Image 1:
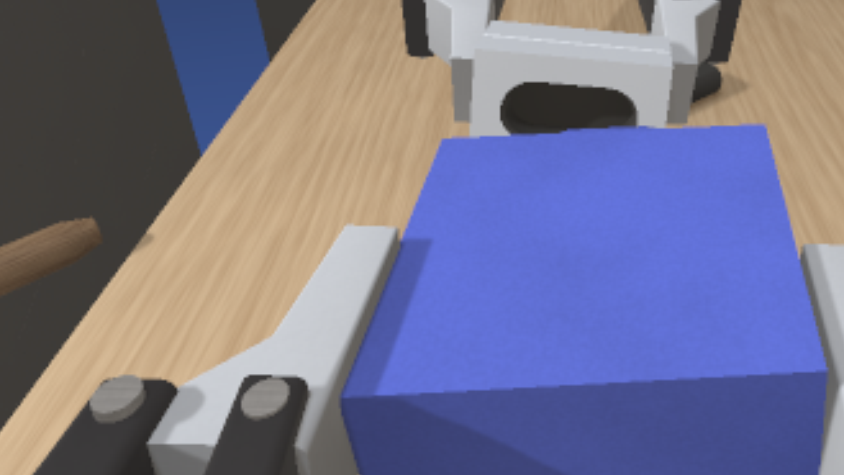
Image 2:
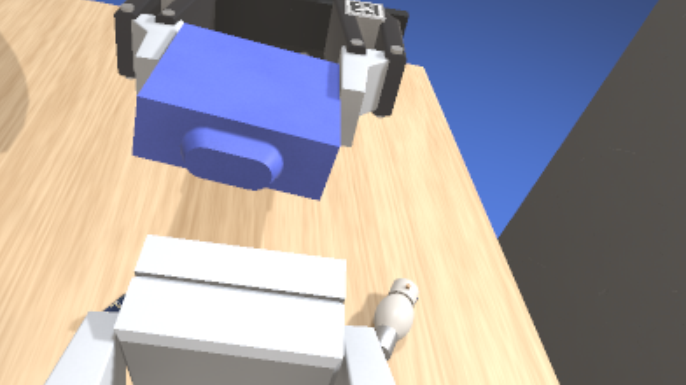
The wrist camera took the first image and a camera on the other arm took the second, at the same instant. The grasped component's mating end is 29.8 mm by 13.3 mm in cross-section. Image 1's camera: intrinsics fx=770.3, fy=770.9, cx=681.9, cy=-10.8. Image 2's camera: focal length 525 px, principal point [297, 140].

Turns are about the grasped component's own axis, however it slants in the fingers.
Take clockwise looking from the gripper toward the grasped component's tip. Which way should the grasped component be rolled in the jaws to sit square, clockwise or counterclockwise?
Clockwise
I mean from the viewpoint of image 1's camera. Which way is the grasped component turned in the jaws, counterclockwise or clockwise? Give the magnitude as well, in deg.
Counterclockwise, 7°
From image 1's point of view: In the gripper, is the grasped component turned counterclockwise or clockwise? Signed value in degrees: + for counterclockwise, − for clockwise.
7
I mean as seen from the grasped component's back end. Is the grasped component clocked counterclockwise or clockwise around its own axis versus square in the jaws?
Counterclockwise
